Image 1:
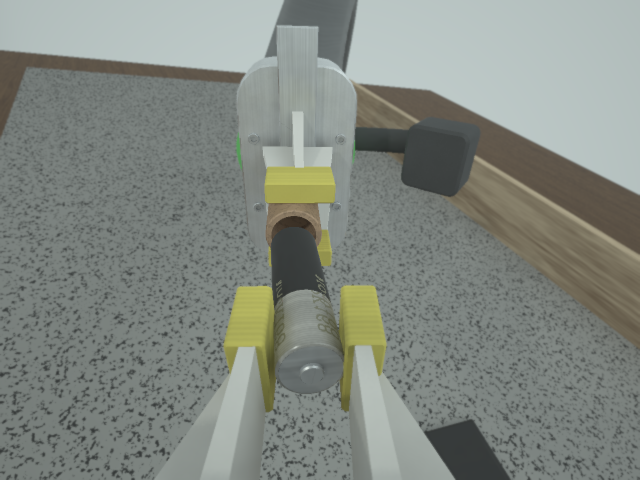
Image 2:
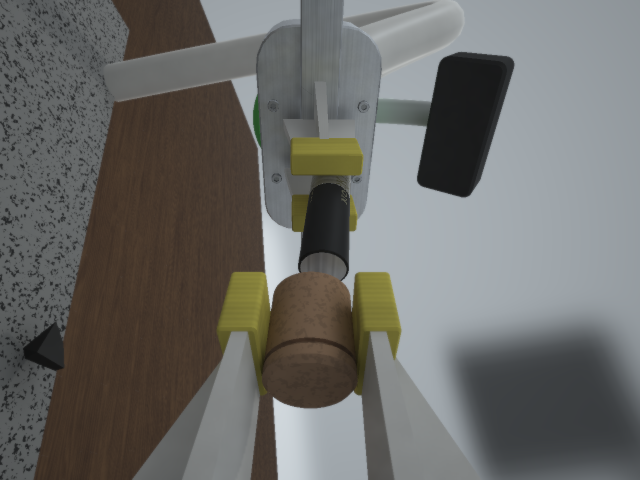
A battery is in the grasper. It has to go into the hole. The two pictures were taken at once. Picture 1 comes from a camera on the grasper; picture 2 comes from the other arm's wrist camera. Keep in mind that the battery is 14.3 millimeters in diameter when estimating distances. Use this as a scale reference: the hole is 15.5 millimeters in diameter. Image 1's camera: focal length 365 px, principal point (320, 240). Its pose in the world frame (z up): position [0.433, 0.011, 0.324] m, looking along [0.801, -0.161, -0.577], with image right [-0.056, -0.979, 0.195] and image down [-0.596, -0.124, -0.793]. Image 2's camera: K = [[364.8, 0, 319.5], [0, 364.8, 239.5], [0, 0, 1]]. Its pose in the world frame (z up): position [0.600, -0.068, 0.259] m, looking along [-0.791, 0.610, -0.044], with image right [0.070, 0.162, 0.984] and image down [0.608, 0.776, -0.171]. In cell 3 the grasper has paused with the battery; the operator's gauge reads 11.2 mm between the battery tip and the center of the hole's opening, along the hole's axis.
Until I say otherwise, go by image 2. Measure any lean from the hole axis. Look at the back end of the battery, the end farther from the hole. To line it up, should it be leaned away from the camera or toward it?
Away
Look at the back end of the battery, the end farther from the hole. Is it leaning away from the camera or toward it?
Toward it
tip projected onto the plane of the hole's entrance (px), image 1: (293, 228)
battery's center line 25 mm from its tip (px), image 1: (300, 294)
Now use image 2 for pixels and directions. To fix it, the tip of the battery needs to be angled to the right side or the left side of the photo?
It needs to be angled to the right side.
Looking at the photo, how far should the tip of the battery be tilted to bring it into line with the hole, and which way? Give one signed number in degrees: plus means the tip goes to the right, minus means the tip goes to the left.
4.0°
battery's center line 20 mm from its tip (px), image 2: (327, 223)
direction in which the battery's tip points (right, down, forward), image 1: [-0.13, -0.48, 0.87]
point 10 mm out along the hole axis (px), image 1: (294, 251)
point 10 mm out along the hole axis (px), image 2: (312, 271)
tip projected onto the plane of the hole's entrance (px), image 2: (323, 299)
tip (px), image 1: (293, 246)
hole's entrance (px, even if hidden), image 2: (311, 298)
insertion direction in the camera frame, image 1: [-0.07, -0.54, 0.84]
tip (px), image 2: (323, 269)
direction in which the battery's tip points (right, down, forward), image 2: [-0.07, 0.66, -0.74]
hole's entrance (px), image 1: (293, 235)
